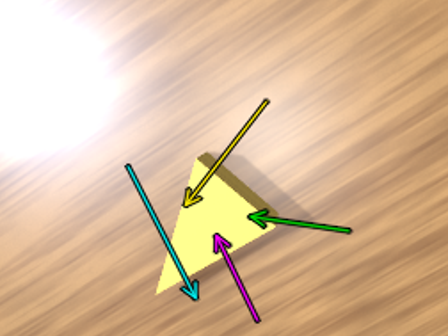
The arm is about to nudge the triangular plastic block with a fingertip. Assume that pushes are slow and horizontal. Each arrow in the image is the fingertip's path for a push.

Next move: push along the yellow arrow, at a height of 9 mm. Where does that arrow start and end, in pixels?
From (266, 101) to (185, 205)

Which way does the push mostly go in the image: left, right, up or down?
down

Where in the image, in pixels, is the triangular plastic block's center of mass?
(213, 221)

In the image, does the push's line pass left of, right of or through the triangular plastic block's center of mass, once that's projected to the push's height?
Left of it

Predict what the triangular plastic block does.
It slides, and turns counterclockwise by about 45° (seen from above).
